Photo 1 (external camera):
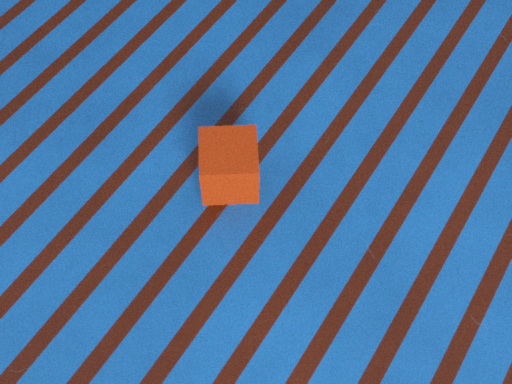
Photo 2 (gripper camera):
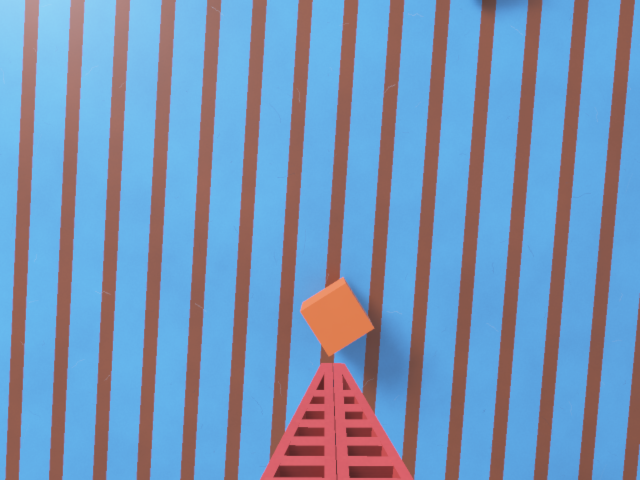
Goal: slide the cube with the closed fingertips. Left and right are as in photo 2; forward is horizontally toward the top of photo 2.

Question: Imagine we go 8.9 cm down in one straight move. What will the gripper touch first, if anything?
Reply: Nothing
